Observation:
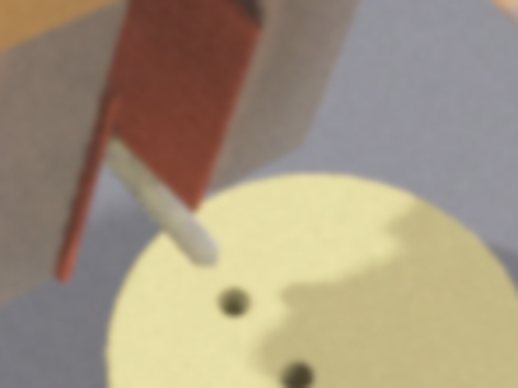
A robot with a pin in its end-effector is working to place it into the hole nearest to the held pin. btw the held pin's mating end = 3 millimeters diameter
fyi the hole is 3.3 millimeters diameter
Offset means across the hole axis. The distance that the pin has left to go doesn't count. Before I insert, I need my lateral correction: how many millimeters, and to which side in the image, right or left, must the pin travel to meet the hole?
2.1 mm, right
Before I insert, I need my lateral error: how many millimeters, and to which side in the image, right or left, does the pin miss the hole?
2.1 mm, left
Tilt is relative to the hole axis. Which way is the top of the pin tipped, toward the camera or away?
toward
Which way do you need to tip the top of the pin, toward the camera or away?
away
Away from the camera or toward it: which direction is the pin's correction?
Away from the camera.
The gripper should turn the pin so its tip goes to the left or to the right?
So the tip goes to the left.
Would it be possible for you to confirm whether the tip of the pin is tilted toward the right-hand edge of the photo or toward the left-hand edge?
It is tilted toward the right-hand edge.
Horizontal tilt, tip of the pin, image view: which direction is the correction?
Left
